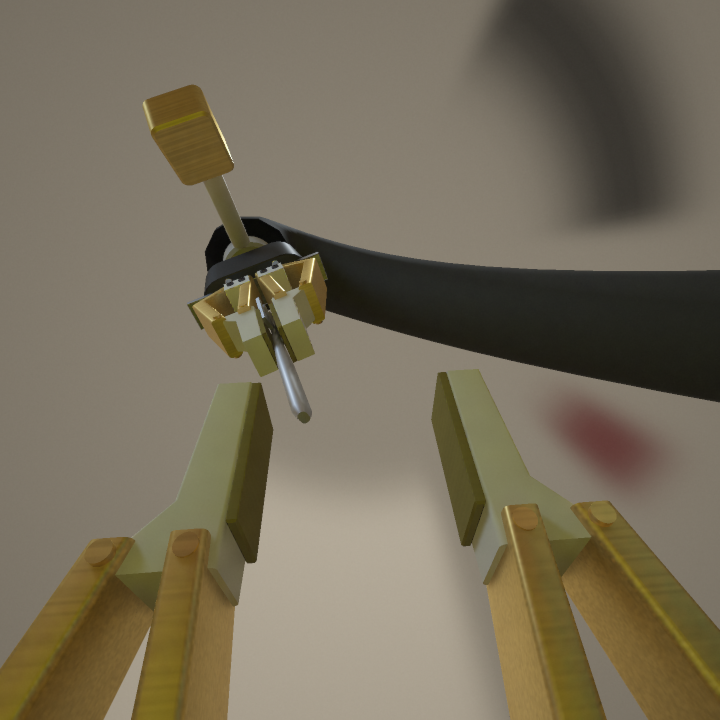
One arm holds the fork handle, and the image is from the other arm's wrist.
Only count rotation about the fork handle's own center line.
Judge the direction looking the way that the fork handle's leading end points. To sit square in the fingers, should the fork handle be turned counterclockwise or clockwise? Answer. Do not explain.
counterclockwise

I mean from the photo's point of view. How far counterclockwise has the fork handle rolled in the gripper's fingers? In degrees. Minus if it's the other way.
14

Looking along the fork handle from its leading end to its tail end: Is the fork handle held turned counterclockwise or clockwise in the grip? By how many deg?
counterclockwise, 14°

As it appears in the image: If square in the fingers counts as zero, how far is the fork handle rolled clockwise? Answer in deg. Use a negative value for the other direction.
-14
